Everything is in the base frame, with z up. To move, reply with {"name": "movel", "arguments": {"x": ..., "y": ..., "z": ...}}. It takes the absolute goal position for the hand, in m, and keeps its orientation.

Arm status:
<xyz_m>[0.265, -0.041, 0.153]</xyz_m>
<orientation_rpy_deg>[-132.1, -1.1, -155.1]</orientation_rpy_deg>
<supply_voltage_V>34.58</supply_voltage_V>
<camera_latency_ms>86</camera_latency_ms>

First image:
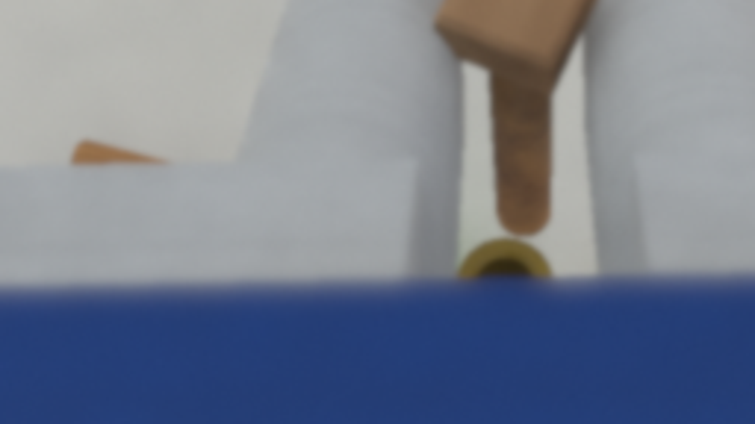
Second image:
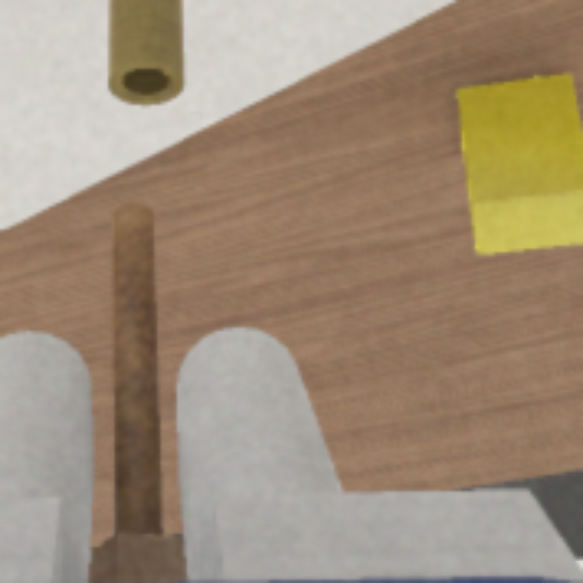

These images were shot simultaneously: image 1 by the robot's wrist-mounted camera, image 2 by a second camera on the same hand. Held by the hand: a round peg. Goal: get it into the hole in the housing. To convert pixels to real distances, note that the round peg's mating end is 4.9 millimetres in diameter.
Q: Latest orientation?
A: [-132.1, -1.1, -155.1]
